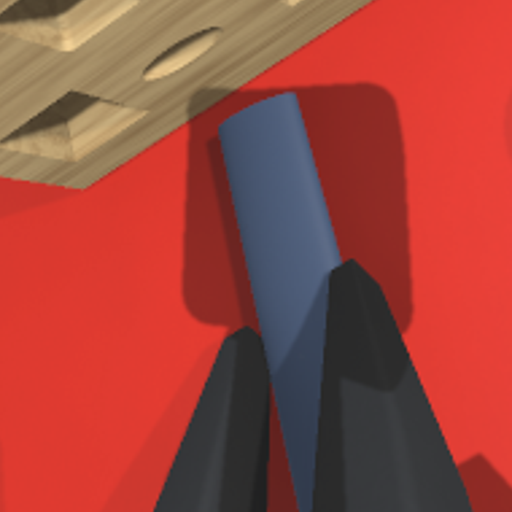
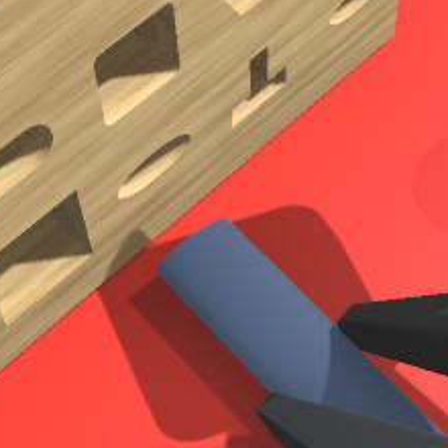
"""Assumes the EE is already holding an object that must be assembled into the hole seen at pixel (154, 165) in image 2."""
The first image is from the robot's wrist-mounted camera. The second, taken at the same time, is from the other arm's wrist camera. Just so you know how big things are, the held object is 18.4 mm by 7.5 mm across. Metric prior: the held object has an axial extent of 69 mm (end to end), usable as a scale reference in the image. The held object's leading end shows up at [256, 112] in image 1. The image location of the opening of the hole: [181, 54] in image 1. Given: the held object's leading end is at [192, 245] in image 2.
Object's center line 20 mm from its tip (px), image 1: [281, 215]
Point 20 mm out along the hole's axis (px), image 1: [210, 154]
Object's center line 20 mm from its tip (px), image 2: [257, 312]
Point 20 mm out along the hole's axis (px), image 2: [231, 227]
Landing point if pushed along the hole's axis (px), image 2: [164, 222]
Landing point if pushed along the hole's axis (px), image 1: [244, 76]

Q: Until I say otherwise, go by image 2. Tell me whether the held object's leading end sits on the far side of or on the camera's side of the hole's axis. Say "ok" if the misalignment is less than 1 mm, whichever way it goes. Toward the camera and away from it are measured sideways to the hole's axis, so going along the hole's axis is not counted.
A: Far side

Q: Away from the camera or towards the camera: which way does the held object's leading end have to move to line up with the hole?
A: Towards

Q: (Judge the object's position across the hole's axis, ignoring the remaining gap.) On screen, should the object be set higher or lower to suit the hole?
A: higher

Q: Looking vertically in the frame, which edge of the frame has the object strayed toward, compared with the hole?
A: The bottom edge

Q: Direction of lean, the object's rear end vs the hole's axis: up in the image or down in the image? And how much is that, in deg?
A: 5° down

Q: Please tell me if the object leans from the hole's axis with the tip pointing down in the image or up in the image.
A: Up

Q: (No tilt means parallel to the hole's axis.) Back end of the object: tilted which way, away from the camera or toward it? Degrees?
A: Toward the camera, 2°

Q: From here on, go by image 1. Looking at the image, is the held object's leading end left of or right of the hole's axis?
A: Right

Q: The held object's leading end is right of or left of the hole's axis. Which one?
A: Right
